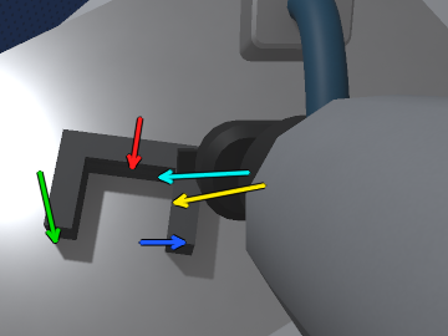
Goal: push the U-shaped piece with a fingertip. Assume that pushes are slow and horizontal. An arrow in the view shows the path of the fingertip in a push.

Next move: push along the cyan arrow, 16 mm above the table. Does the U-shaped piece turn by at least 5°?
No.
